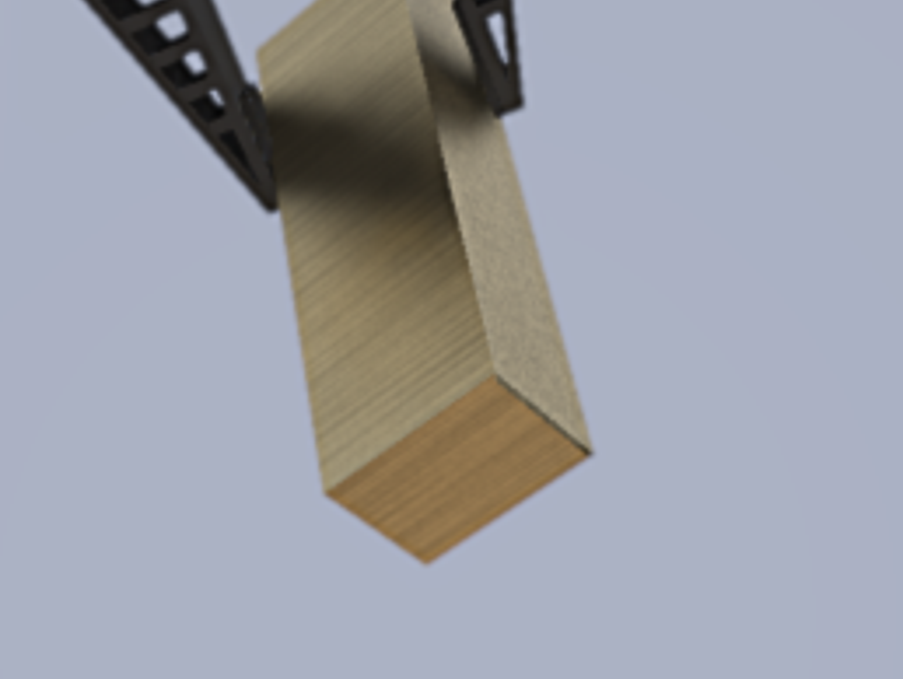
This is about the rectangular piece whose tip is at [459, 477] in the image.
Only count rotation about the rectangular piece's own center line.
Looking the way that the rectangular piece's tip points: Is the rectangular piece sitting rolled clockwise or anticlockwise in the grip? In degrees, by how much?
Clockwise, 19°
